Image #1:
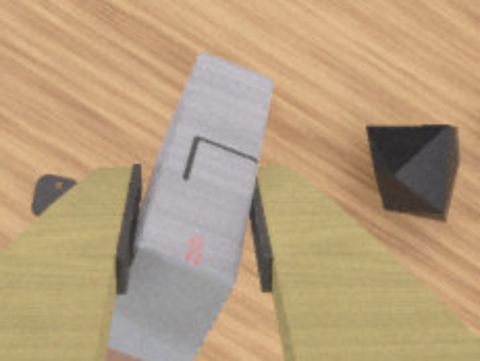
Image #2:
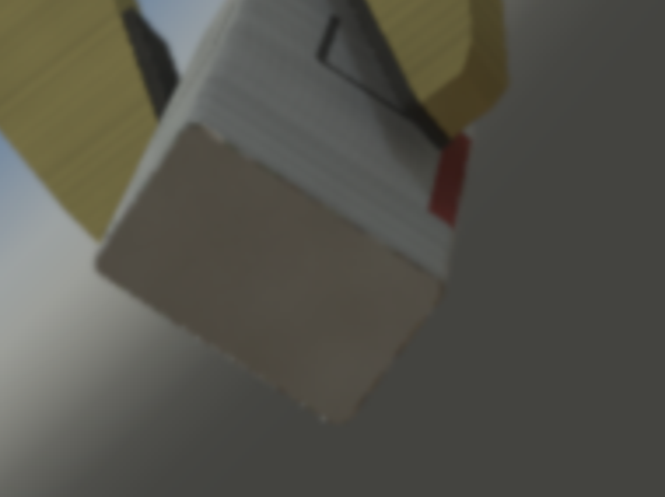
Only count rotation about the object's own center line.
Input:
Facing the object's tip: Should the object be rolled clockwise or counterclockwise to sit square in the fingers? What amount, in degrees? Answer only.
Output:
20° clockwise
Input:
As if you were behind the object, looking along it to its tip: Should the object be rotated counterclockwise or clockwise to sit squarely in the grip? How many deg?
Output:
20° counterclockwise
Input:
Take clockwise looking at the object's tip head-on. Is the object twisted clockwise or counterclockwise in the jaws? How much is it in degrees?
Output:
20° counterclockwise
